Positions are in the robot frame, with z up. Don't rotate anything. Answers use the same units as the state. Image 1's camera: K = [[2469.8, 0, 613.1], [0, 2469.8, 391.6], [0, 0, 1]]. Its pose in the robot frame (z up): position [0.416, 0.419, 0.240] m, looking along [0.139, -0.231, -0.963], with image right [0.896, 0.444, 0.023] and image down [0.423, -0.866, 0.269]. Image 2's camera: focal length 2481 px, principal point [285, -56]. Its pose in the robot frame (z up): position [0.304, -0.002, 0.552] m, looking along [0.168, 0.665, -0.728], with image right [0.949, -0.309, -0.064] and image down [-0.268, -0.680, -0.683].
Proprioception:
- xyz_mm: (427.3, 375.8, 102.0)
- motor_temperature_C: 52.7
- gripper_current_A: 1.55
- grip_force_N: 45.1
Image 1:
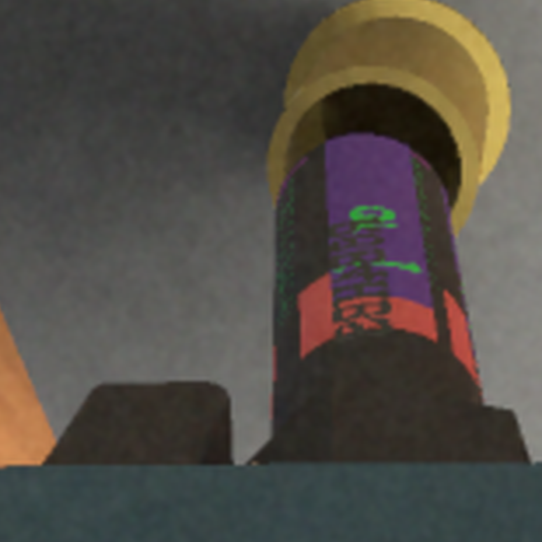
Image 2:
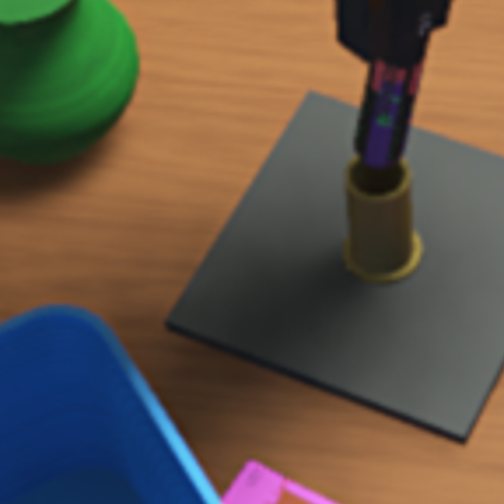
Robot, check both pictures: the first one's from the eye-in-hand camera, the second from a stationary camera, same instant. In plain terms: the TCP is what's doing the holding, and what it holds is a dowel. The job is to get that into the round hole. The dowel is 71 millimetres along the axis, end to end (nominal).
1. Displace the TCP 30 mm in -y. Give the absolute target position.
(427.3, 345.8, 102.0)
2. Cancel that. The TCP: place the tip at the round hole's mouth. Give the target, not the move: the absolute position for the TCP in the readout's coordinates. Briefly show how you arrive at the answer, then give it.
Now at (427.3, 375.8, 102.0)
Move by (-0.6, 1.1, -12.9)
x: 427.3 - 0.6 = 426.7
y: 375.8 + 1.1 = 376.9
z: 102.0 - 12.9 = 89.1
=> (426.7, 376.9, 89.1)
